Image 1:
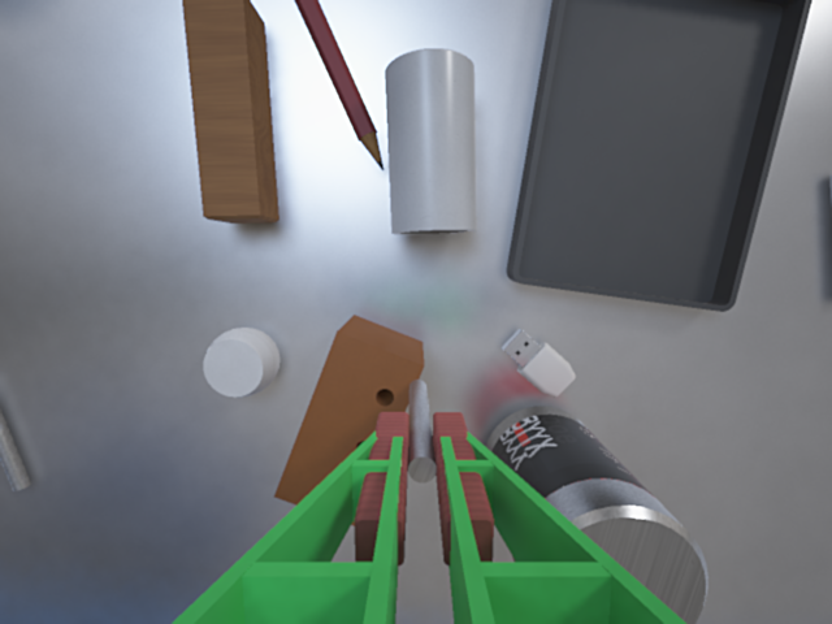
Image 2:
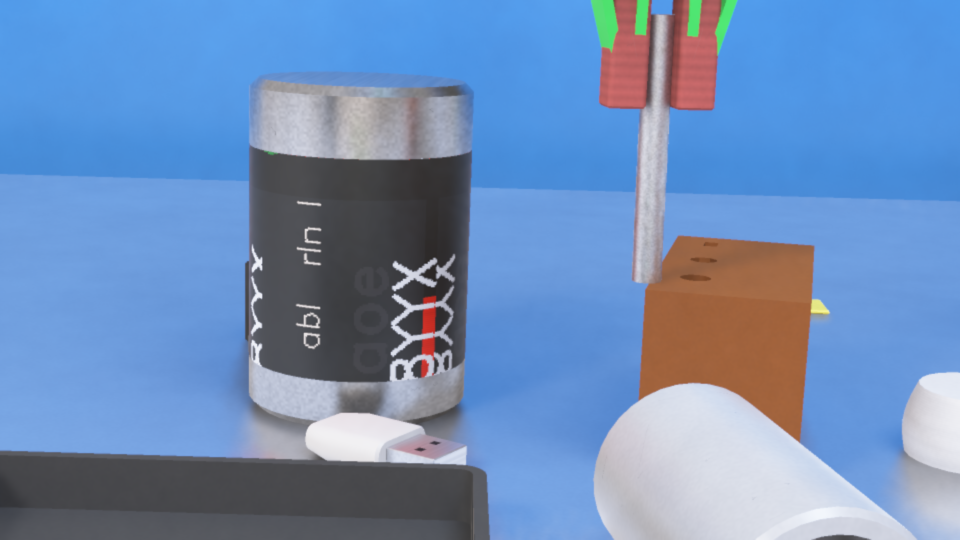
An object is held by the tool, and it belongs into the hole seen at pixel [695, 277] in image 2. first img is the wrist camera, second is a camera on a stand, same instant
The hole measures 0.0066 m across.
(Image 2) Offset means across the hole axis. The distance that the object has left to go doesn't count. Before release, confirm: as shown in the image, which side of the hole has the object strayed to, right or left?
Left

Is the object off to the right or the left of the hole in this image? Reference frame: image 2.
The left

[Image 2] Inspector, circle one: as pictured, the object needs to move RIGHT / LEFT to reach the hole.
Right

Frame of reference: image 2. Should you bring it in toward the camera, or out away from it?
Out away from it

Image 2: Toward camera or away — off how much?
7 mm toward the camera.

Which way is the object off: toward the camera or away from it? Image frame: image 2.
Toward the camera, 7 mm.
